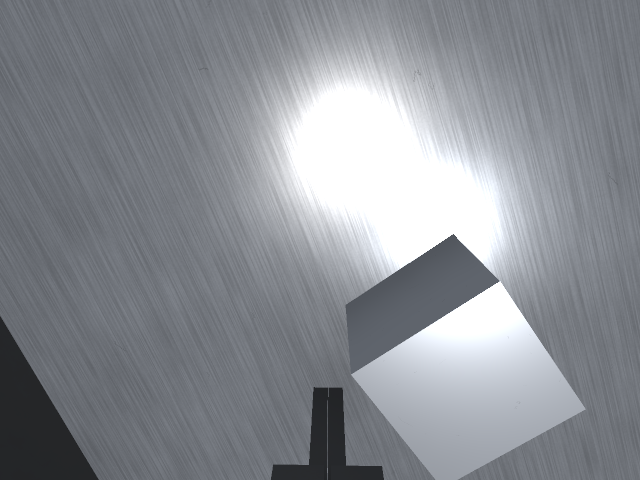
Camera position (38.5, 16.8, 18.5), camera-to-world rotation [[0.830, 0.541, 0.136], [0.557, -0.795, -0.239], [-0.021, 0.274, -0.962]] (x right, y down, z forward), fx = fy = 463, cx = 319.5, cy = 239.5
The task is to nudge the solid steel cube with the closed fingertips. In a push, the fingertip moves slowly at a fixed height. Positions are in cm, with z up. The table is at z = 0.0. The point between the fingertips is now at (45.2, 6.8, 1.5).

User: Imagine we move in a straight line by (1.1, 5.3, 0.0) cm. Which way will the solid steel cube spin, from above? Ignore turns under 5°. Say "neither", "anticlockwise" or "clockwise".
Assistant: clockwise

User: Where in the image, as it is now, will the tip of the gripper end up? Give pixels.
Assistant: (425, 323)

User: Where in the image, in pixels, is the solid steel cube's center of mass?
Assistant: (448, 349)
